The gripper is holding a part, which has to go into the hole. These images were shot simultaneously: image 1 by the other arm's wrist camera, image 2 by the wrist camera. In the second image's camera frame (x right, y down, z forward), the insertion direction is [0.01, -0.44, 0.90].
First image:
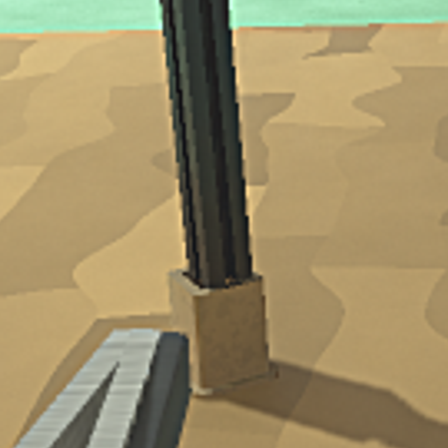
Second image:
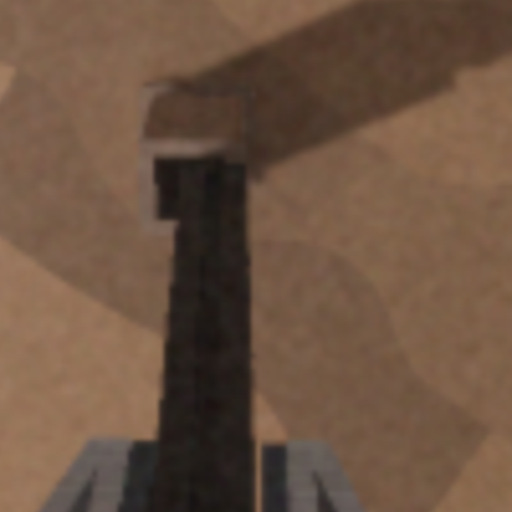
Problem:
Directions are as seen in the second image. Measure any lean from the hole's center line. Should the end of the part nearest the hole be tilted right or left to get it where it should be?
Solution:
right

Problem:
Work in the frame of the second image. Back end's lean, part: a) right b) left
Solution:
a

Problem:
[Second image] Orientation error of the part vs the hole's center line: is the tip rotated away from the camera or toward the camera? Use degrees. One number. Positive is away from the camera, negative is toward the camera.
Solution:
-1

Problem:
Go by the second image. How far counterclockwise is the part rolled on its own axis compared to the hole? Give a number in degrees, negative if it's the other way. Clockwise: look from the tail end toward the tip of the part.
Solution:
2

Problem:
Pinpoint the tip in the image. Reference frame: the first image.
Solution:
x=220, y=275

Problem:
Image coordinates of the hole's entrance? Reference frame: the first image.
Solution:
x=215, y=275

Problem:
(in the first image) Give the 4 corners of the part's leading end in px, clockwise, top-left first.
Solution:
x=188, y=273, x=231, y=261, x=253, y=276, x=209, y=290

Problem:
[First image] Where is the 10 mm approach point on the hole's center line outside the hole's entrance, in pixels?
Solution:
x=211, y=230

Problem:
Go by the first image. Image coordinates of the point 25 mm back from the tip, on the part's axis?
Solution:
x=209, y=161

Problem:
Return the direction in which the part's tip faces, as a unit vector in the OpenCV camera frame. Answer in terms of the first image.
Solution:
[0.04, 0.95, 0.32]

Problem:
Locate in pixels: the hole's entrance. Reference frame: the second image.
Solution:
x=189, y=188

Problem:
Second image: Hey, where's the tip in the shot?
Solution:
x=215, y=194

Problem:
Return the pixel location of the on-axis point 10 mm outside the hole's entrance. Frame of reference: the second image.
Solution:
x=185, y=214

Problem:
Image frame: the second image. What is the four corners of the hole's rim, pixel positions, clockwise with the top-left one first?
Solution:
x=154, y=155, x=224, y=156, x=224, y=220, x=155, y=219

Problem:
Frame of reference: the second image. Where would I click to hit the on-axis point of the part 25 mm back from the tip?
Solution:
x=213, y=271

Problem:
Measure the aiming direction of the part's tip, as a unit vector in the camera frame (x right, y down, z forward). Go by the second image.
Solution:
[-0.02, -0.46, 0.89]

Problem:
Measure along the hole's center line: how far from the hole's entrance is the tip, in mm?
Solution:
1 mm

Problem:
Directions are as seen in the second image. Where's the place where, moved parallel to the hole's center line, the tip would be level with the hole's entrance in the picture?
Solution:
x=215, y=190

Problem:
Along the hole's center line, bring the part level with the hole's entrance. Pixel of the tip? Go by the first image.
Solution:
x=221, y=281

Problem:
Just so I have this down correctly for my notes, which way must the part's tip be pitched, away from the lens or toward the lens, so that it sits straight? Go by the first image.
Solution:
Toward

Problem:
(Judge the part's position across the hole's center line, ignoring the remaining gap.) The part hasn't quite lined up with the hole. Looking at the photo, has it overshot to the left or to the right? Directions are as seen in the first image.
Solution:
It has overshot to the right.

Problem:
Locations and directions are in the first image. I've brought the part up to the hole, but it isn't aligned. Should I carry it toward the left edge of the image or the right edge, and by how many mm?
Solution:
The left edge, 1 mm
